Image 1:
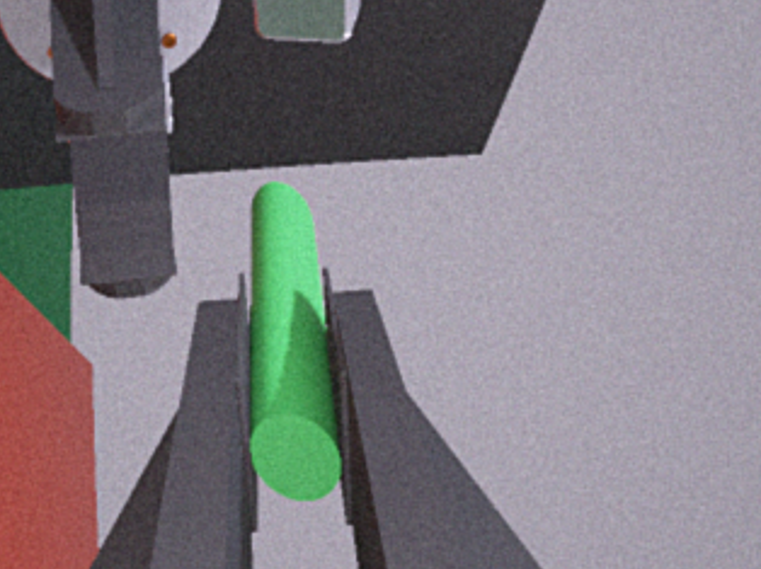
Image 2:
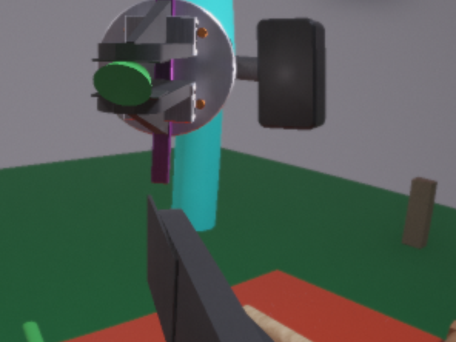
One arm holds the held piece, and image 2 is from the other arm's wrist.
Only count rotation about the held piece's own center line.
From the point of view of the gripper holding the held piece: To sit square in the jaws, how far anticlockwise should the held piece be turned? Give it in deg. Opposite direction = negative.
-15.4
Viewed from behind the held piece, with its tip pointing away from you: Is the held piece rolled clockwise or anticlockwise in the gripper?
Anticlockwise
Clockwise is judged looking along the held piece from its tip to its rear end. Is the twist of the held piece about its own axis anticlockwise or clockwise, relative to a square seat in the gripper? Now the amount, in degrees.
Clockwise, 15.4°
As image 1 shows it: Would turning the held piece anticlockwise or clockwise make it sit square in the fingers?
Clockwise
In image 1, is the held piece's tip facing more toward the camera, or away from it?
Away
